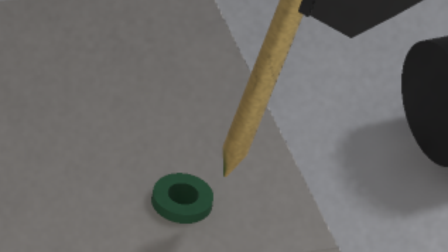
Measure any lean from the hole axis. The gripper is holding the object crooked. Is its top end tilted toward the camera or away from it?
toward
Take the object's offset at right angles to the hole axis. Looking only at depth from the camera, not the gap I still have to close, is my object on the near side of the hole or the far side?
It's on the near side.
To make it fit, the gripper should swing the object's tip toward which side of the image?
Right
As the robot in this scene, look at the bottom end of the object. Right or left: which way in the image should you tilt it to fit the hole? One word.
right
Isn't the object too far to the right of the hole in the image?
Yes
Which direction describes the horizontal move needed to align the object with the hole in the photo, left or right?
Left
